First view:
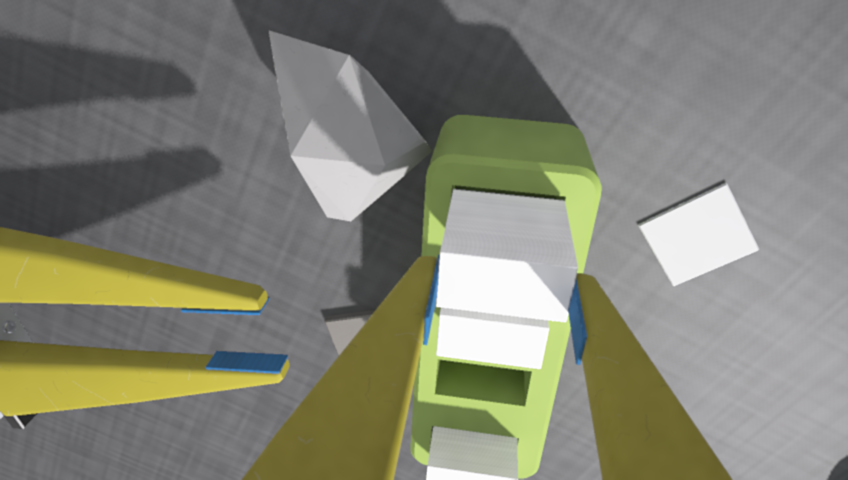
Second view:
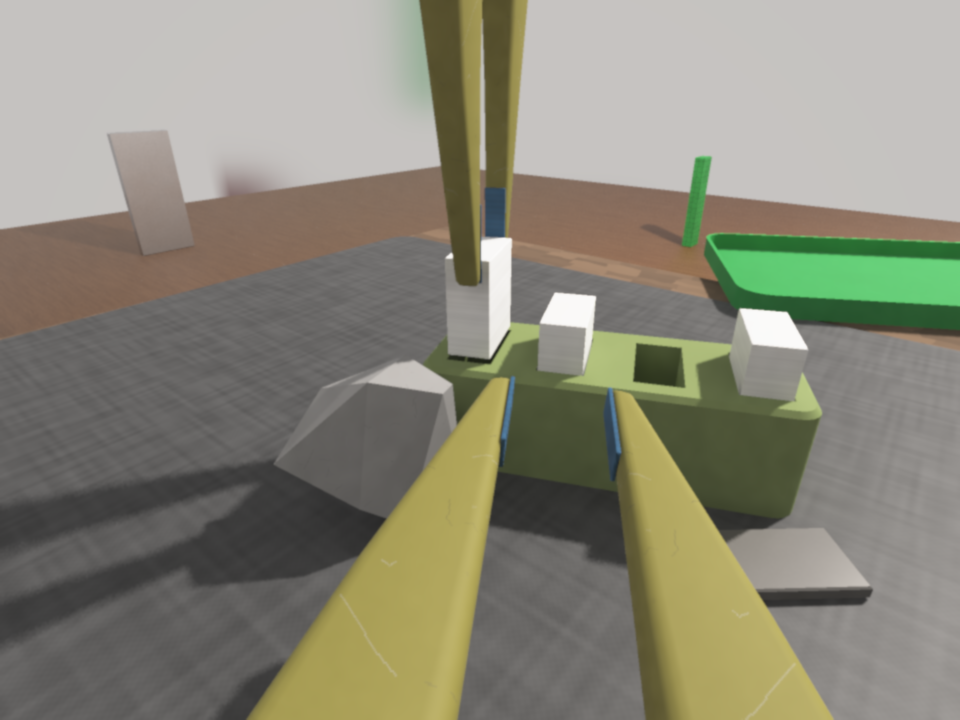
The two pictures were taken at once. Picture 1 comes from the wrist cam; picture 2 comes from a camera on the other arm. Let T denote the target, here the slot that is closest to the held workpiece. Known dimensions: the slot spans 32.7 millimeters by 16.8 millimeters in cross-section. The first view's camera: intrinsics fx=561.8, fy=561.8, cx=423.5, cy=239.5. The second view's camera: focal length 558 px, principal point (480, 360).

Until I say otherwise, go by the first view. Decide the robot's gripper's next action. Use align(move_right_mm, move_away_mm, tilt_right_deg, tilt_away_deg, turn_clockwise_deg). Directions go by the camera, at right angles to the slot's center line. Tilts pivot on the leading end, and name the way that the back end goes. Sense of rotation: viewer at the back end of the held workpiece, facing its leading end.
align(-0.1, 0.0, 0, 0, 0)
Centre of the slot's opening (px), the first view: (505, 216)
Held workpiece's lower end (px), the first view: (505, 219)
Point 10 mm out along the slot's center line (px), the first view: (504, 232)
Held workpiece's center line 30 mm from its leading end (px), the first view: (504, 274)
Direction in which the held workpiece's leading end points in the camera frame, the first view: [0.13, -0.48, 0.86]
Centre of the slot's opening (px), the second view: (480, 343)
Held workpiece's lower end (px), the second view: (480, 339)
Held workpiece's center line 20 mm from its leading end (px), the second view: (480, 290)
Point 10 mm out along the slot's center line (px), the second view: (480, 319)
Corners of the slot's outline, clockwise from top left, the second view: (472, 326), (511, 330), (490, 364), (446, 359)
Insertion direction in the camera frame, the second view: [0.01, 0.90, 0.44]
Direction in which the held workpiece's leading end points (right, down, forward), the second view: [0.01, 0.90, 0.44]
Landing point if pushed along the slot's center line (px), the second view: (480, 343)
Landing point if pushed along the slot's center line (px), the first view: (505, 216)
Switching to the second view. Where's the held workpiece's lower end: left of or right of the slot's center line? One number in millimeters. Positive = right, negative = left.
0.0
